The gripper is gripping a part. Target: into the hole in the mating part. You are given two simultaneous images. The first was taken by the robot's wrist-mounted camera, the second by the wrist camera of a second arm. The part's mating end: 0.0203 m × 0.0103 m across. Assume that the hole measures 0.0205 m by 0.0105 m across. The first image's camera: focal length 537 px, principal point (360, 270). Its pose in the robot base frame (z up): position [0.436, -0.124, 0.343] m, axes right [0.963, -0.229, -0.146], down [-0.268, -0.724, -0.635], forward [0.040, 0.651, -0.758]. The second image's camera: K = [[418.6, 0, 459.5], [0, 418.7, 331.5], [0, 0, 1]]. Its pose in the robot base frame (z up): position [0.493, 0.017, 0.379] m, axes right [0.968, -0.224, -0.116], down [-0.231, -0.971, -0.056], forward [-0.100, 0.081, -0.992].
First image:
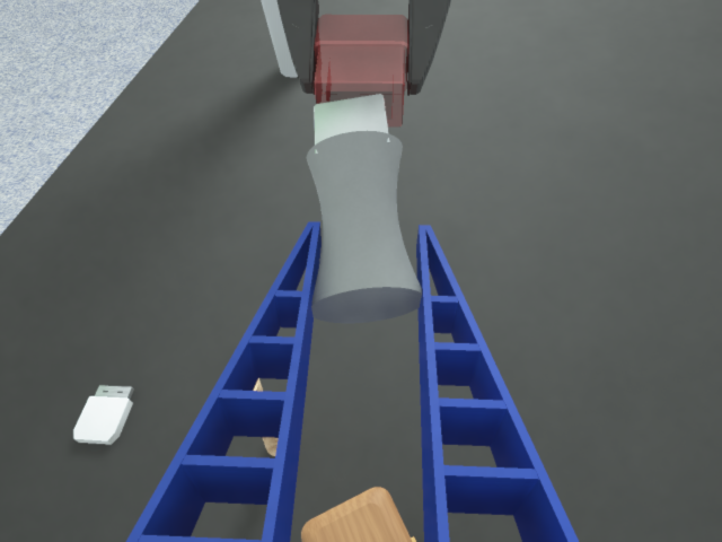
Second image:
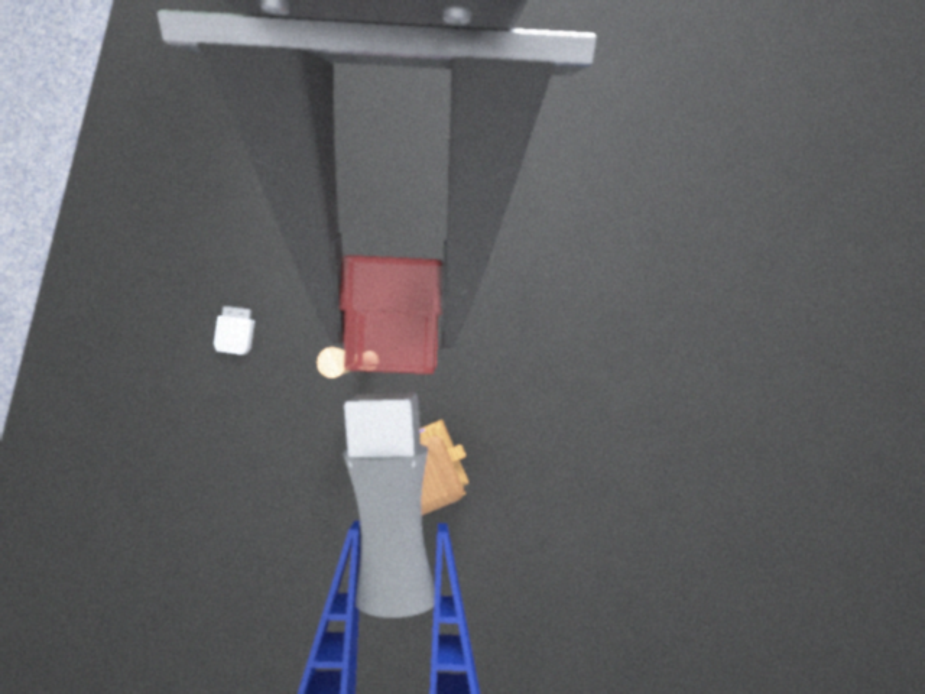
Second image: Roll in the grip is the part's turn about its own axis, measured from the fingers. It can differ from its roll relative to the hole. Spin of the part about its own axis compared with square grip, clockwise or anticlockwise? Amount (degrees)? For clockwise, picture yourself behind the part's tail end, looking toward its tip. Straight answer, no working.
8 degrees anticlockwise
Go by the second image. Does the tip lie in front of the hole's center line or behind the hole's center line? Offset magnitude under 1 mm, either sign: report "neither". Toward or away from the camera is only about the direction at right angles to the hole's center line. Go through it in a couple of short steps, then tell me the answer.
The second image: tip at (382, 397), hole at (392, 368)
The first image: tip at (350, 112), hole at (359, 105)
Let g be the gap along the axis, d the offset away from the second image's camera, and s the offset to the right in the second image
s ≈ -2.8 mm
In the second image it looks 8.8 mm out along the axis: 0.99 g - 0.13 d = 8.8
In the first image it looks 2.0 mm out along the axis: 0.62 g + 0.78 d + 0.07 s = 2.0
Solving: g = 8.4 mm, d = -3.8 mm
=> in front
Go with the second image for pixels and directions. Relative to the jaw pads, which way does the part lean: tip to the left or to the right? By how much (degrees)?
6 degrees left
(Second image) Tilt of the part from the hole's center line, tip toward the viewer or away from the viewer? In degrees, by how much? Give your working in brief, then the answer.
Tip at (382, 397)
50 mm back along its center line: (393, 552)
If it were straight, that would be at (375, 555)
The difference has a component of 1.1 px away from the viewer
At about 1.81 px/mm, that's 1.1 / 1.81 = 0.6 mm
Its tail end leans asin(0.6 / 50) = 1° that way, so its tip points toward the viewer
=> 1 degree toward
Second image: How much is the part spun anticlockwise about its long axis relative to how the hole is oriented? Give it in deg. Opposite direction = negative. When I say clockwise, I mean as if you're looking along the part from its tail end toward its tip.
7
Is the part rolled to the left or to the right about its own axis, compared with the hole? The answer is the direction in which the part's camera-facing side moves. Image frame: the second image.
left
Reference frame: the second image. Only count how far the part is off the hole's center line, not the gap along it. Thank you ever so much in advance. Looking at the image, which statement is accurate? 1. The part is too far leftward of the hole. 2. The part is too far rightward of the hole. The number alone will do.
1
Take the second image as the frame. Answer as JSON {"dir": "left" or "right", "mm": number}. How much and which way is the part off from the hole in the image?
{"dir": "left", "mm": 2.8}
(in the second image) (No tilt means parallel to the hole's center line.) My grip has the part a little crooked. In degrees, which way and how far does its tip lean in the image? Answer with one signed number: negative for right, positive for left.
6°
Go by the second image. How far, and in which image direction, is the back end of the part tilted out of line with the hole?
6° to the right
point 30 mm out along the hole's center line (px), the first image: (355, 176)
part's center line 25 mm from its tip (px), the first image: (356, 175)
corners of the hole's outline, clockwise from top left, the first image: (325, 91), (393, 91), (392, 119), (327, 118)
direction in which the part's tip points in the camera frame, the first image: [-0.07, -0.84, 0.54]
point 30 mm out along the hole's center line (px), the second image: (388, 461)
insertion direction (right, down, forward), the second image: [0.05, -1.00, -0.04]
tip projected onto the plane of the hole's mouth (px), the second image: (383, 370)
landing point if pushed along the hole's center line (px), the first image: (352, 93)
